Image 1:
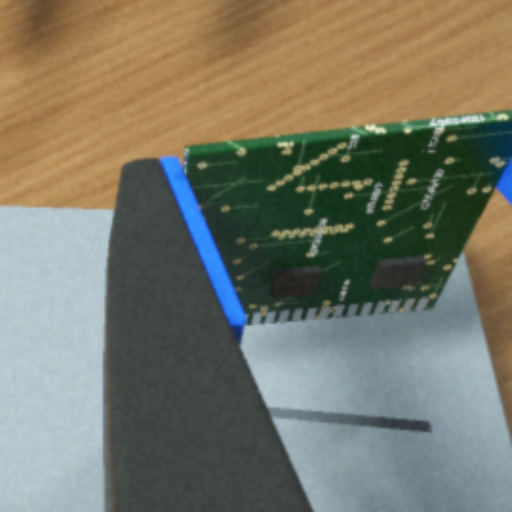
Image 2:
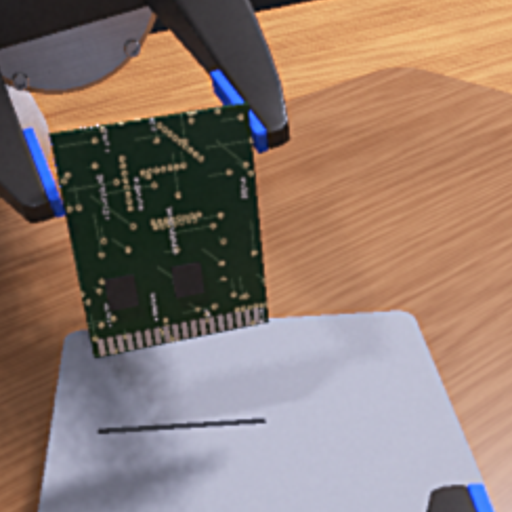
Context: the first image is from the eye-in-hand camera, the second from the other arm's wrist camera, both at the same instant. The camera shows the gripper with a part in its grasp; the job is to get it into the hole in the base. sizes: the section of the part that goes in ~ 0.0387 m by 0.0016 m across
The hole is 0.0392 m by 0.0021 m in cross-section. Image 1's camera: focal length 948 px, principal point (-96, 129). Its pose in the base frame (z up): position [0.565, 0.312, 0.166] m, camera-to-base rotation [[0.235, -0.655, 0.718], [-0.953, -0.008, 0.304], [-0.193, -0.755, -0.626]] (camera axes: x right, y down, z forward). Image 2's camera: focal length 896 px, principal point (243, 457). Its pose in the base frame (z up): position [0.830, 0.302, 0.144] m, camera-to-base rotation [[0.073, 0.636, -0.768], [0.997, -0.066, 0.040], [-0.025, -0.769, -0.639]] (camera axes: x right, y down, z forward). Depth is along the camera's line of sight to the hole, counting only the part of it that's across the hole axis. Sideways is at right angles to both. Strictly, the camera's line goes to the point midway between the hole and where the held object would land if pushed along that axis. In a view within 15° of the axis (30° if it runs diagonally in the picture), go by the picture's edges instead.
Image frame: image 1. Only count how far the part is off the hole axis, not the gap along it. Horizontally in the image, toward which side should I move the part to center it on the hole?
The right.

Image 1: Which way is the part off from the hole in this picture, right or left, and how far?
Left, 2 mm

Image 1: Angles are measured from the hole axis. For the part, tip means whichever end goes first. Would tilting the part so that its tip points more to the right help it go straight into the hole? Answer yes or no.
yes

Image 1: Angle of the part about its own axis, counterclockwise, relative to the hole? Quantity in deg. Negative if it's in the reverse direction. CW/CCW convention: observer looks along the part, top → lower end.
12.5

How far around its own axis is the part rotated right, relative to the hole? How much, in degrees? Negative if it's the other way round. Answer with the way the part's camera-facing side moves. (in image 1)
12.5

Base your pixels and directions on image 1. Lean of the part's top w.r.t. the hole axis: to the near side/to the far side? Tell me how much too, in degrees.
Near side, 9.1°

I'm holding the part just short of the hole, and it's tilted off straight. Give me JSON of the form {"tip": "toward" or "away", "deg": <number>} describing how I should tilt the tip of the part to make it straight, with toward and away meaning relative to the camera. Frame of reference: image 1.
{"tip": "toward", "deg": 9.1}

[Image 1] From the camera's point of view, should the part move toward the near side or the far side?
Toward the near side.
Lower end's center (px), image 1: (298, 316)
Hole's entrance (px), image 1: (300, 414)
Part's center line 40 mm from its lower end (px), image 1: (346, 159)
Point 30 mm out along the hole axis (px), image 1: (314, 300)
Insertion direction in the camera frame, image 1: [0.19, 0.76, 0.63]
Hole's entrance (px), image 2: (182, 426)
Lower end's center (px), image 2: (182, 339)
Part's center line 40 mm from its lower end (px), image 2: (154, 146)
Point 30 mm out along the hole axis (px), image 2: (172, 313)
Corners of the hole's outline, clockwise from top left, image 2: (98, 428), (265, 417), (266, 423), (97, 434)
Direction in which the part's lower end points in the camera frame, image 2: [0.10, 0.86, 0.50]
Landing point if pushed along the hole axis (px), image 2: (189, 428)
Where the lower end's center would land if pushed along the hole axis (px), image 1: (288, 407)

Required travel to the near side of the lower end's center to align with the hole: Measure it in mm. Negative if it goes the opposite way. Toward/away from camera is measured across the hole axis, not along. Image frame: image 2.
-1

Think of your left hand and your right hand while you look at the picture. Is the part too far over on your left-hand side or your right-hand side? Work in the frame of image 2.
It's too far over on the right-hand side.

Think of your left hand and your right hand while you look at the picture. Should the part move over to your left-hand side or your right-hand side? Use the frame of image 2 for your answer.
It should move over to the left-hand side.
